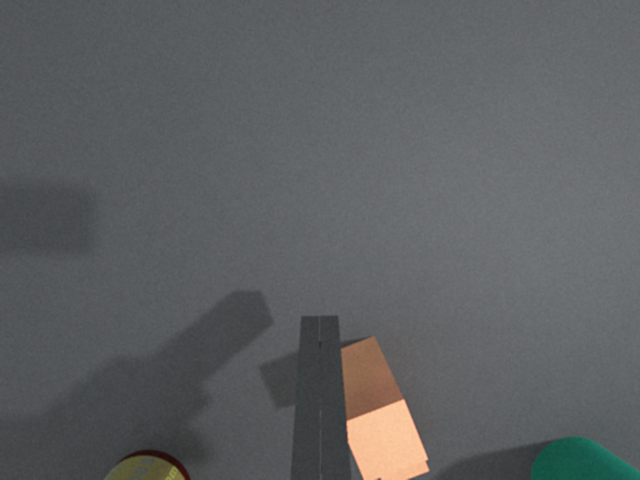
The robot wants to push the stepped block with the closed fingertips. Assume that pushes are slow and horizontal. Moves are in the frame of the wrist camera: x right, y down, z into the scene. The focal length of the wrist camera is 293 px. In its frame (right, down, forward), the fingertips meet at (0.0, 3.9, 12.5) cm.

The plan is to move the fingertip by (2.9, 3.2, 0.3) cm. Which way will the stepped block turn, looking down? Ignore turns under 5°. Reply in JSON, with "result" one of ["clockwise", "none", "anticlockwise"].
{"result": "clockwise"}
